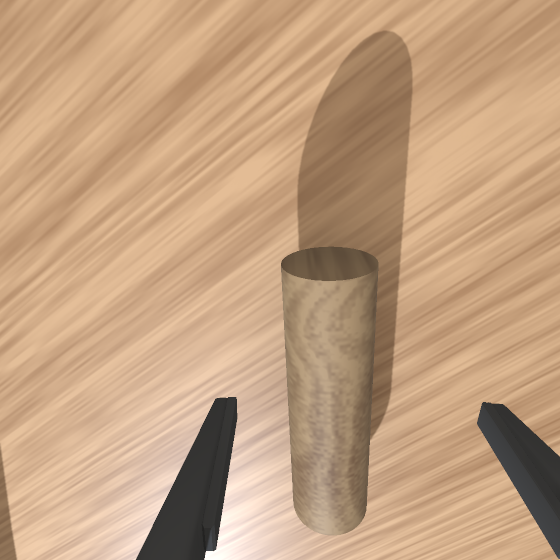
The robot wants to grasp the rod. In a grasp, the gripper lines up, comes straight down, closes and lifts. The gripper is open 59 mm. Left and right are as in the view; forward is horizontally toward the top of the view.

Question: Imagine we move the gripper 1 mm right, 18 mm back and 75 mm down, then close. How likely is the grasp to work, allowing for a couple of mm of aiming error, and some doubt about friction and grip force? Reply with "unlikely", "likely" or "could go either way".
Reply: could go either way

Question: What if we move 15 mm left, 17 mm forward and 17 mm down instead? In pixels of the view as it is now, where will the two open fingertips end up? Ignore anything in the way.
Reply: (185, 313) and (405, 317)

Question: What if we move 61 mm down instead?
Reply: (255, 298) and (408, 301)

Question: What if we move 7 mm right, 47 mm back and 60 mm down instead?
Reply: (273, 398) and (412, 401)

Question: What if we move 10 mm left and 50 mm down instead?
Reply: (226, 311) and (390, 315)

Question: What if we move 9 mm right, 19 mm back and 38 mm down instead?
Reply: (278, 375) and (447, 378)
